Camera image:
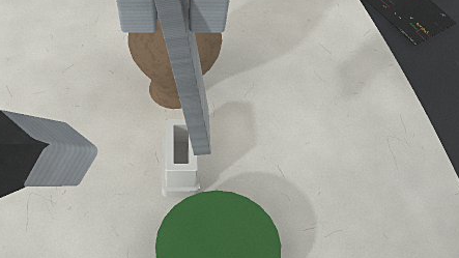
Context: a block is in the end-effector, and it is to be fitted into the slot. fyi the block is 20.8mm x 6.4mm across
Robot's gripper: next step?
Swing the block's top 9° right, pivoting on its leading end. Shift the block 8.4 mm left and 18.2 mm away from the camera. Then guide it straight in.
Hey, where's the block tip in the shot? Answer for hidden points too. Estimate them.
(201, 132)
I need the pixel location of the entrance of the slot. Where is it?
(181, 143)
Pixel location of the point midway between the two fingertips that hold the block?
(173, 20)
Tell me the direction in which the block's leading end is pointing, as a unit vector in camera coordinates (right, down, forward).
[0.17, 0.54, 0.82]
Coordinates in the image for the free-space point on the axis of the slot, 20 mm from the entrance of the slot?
(181, 118)
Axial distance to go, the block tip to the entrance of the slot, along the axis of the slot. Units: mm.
36.7 mm
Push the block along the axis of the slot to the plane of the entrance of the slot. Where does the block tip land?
(197, 178)
